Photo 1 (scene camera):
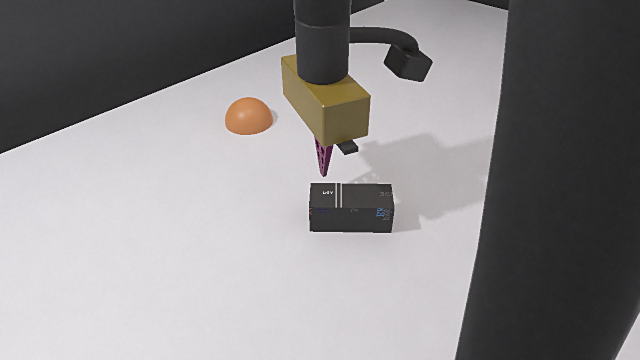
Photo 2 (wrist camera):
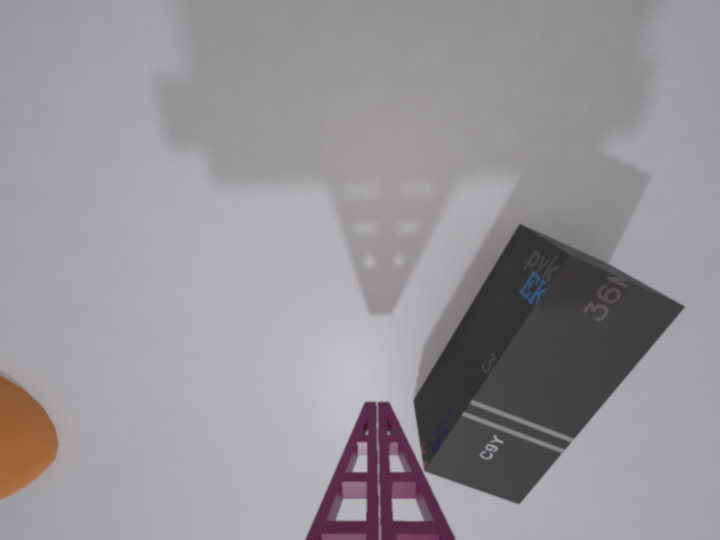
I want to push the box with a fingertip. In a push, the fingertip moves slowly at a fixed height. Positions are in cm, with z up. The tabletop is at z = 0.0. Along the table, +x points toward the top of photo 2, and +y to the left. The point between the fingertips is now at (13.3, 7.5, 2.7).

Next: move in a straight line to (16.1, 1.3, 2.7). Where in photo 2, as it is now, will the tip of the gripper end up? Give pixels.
(582, 337)

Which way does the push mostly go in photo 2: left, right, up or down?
right

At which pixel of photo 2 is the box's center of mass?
(519, 364)

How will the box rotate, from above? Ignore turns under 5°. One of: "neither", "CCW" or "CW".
CW

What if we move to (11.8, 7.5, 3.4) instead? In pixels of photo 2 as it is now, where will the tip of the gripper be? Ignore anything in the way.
(376, 458)

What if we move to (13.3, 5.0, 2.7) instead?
(451, 407)
